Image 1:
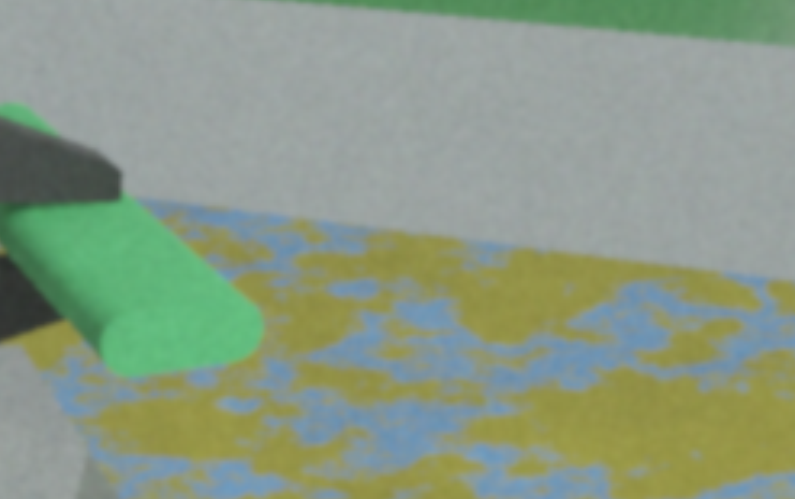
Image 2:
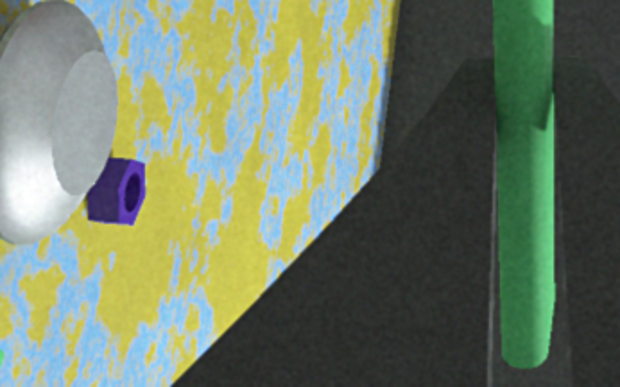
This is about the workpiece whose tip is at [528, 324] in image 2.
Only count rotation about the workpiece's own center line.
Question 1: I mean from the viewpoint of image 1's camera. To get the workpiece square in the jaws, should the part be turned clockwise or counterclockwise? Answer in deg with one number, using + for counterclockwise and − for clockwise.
-7
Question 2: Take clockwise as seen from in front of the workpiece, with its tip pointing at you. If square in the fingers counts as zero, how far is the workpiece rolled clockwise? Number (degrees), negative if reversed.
-7
